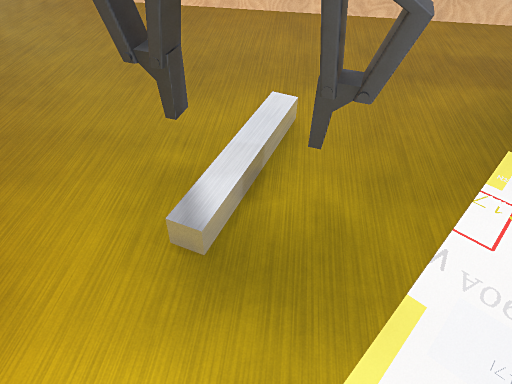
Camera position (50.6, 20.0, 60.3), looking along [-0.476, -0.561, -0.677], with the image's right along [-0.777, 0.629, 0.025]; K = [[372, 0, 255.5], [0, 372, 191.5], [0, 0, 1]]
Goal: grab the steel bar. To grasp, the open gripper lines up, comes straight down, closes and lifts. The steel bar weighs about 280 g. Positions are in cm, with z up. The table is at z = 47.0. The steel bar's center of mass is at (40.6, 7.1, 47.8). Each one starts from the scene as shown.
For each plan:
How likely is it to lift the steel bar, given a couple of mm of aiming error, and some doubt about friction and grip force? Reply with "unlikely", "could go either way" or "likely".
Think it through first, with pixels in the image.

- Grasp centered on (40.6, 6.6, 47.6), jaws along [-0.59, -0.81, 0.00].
Open fingertips: (238, 122) and (240, 198)
Their height above the table: 0.6 cm
Way in: a finger hits the steel bar at (225, 184).
Answer: unlikely

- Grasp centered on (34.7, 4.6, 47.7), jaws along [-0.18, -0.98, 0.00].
Open fingertips: (265, 86) and (322, 134)
Their height above the table: 0.7 cm
Way in: clear.
The fingers overlap it by 0.9 cm from their tips.
They meet a corner or a slope.
That's too steep for friction to hold.
Answer: unlikely

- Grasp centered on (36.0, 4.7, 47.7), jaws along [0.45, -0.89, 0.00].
Open fingertips: (230, 102) and (331, 127)
Their height above the table: 0.7 cm
Way in: clear.
The fingers overlap it by 0.9 cm from their tips.
Width at the pads: 1.7 cm
Once gripped, the pads press on it head-on.
Weight: about 280 g
Center of mass: (245, 157), 5.2 cm horizontally from the middle of where it's gripped
The pads can hold that.
Answer: likely

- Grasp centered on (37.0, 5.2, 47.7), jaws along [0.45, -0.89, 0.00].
Open fingertips: (221, 110) and (325, 136)
Their height above the table: 0.7 cm
Way in: clear.
The fingers overlap it by 0.9 cm from their tips.
Width at the pads: 1.7 cm
Once gripped, the pads press on it head-on.
Weight: about 280 g
Center of mass: (245, 157), 4.0 cm horizontally from the middle of where it's gripped
The pads can hold that.
Answer: likely

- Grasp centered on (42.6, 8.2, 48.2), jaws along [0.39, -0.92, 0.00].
Open fingertips: (169, 155) and (290, 200)
Their height above the table: 1.2 cm
Way in: clear.
The fingers overlap it by 0.3 cm from their tips.
Width at the pads: 1.8 cm
Once gripped, the pads press on it head-on.
Weight: about 280 g
Center of mass: (245, 157), 2.4 cm horizontally from the middle of where it's gripped
The pads can hold that.
Answer: likely
